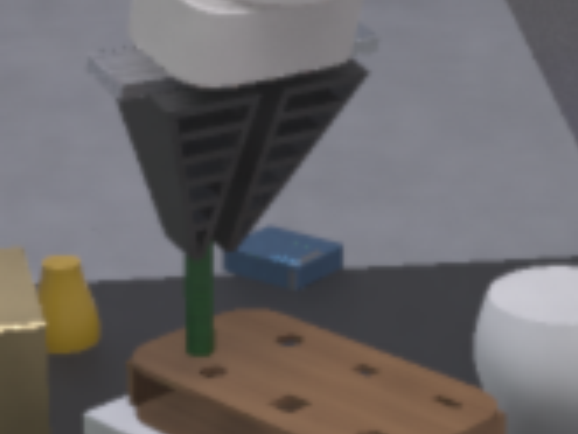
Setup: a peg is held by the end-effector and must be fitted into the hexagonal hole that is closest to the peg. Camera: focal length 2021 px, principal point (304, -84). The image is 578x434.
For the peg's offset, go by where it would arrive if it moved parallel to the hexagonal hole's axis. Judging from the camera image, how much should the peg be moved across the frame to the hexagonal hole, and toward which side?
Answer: 4.0 mm toward the right
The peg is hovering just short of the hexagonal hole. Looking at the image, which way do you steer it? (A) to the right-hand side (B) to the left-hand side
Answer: A
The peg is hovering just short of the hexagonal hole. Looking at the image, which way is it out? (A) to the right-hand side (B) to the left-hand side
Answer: B
